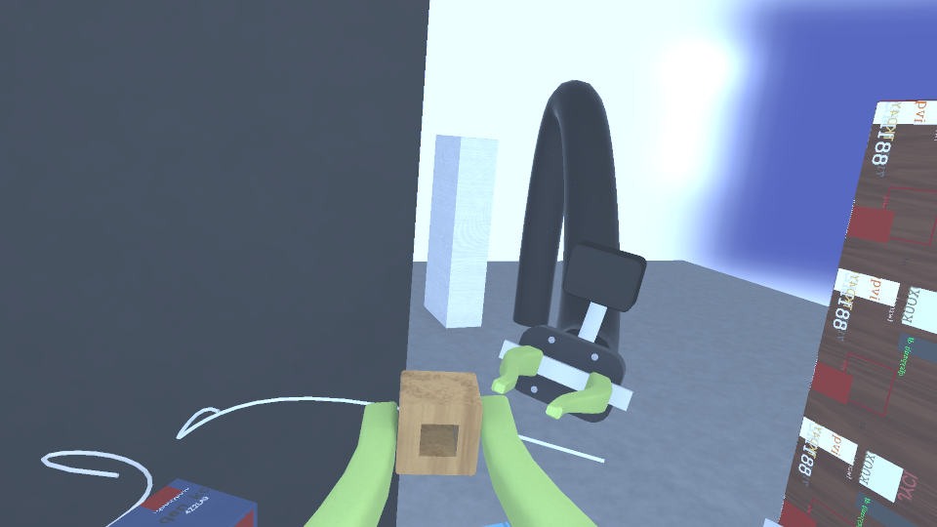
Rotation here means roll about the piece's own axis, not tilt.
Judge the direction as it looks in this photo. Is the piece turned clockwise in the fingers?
yes

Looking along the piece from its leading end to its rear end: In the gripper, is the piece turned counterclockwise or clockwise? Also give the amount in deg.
counterclockwise, 7 deg

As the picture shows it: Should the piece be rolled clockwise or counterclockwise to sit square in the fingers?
counterclockwise

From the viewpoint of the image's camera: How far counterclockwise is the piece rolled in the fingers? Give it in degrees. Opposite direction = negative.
-7
